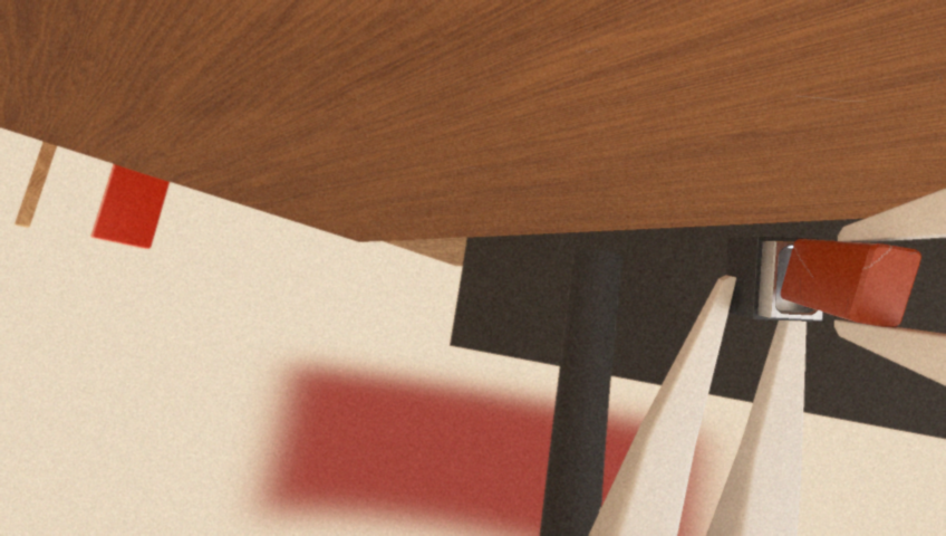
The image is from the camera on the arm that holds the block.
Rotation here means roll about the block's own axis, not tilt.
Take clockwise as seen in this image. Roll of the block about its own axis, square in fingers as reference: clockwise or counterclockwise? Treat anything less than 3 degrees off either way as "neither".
clockwise
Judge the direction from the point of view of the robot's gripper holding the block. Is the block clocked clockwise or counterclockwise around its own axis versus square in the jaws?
clockwise
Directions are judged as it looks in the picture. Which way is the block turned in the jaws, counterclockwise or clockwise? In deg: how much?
clockwise, 8.8 degrees
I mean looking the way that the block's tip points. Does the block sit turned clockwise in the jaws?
yes
